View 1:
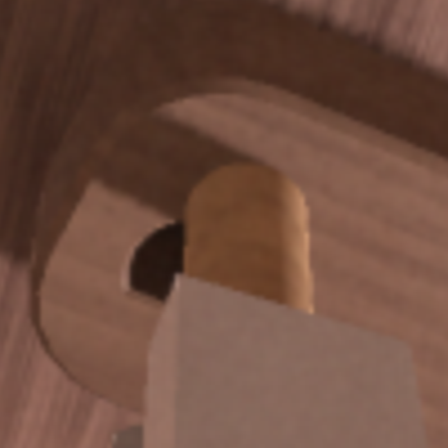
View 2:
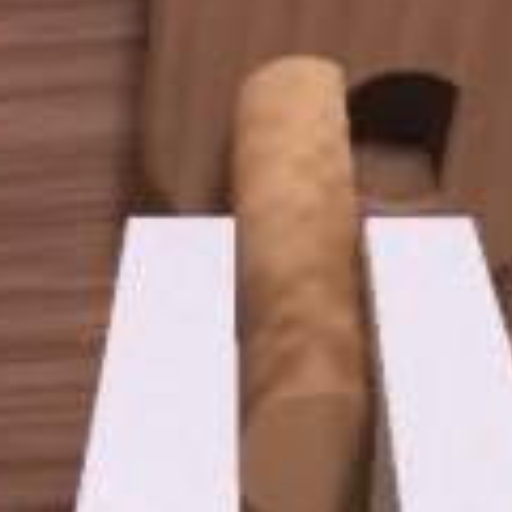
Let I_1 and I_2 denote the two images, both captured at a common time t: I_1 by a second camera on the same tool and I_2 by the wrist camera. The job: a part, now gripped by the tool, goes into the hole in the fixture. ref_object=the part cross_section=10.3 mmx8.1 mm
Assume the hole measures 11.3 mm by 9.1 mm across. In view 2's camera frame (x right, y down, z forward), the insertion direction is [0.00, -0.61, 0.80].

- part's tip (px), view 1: [246, 215]
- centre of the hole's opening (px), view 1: [192, 280]
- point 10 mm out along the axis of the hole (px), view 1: [190, 359]
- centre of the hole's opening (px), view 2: [402, 143]
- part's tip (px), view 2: [299, 119]
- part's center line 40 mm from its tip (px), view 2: [323, 460]
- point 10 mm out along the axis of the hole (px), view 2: [413, 214]
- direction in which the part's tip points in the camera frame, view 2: [0.00, -0.61, 0.80]
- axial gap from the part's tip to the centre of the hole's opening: 0 mm
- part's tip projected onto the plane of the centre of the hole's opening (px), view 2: [299, 118]
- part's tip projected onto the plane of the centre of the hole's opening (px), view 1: [246, 214]
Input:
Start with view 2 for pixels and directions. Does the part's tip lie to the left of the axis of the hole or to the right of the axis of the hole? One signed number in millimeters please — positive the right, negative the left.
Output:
-7
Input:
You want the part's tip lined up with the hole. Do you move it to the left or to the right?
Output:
right
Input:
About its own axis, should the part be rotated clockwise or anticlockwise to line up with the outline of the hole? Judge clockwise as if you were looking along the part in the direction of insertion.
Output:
clockwise
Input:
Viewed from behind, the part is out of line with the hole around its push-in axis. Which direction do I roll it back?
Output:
Clockwise
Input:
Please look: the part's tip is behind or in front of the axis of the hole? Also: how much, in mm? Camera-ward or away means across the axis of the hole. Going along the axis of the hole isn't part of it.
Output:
in front, 3 mm
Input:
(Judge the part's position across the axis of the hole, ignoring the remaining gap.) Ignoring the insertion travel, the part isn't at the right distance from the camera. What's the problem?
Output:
It's too close to the camera.
